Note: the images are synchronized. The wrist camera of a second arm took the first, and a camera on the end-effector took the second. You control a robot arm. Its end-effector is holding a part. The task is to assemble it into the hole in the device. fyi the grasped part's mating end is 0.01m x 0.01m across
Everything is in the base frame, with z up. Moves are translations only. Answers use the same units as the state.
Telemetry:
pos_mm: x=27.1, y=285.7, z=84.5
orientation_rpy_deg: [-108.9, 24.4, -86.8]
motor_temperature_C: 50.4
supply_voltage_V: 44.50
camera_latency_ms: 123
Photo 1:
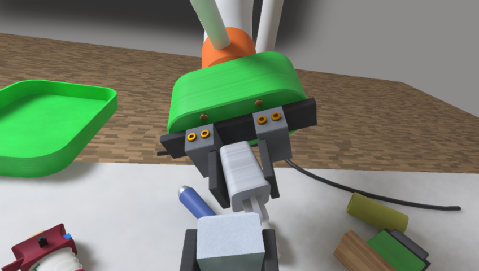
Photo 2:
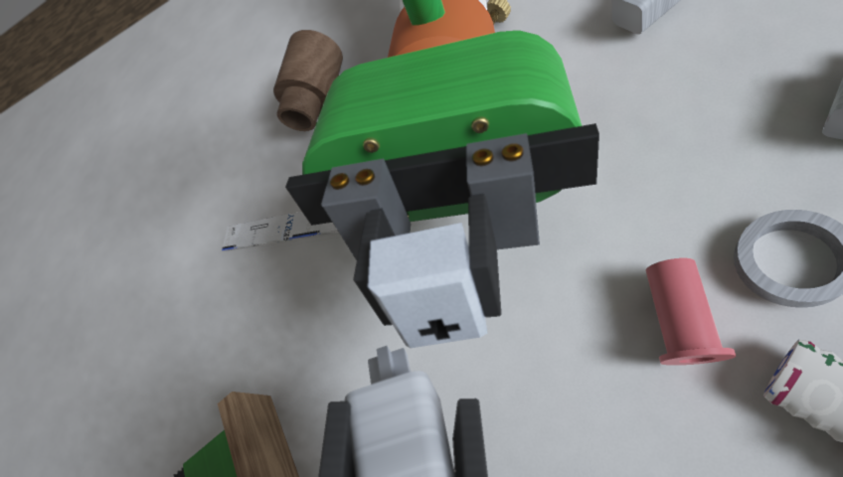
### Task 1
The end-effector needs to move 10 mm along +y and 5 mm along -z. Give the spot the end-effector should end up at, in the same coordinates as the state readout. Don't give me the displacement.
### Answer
x=27.1, y=295.7, z=79.5
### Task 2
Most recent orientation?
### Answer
[-108.9, 24.4, -86.8]
